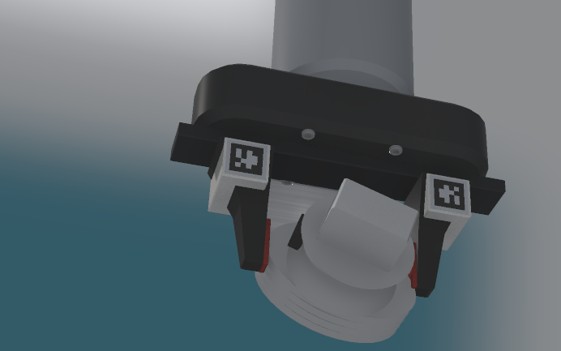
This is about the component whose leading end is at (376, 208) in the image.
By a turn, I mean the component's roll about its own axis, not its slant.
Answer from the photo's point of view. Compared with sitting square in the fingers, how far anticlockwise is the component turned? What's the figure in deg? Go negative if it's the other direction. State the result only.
-18.2
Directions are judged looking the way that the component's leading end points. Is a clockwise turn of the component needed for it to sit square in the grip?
Yes
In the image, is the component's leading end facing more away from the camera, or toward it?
Toward
